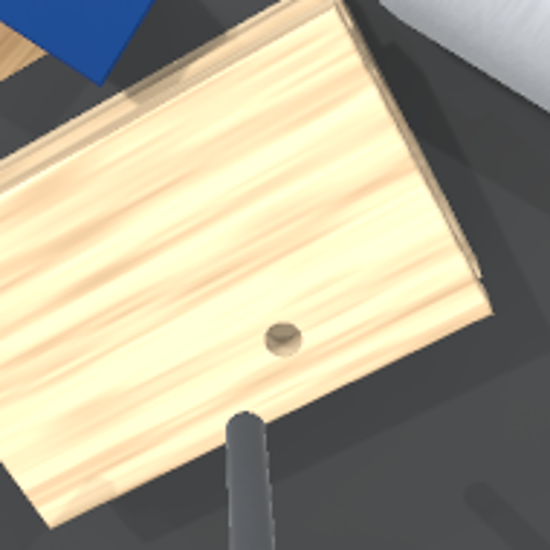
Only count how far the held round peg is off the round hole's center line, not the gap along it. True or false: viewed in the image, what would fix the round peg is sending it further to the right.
True

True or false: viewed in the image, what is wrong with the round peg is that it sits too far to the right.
False

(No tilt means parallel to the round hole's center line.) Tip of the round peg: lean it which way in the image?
Right

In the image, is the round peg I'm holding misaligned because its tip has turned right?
No

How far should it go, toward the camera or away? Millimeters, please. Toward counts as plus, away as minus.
-4.3 mm

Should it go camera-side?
No.

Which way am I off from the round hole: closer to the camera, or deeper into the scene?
Closer to the camera.
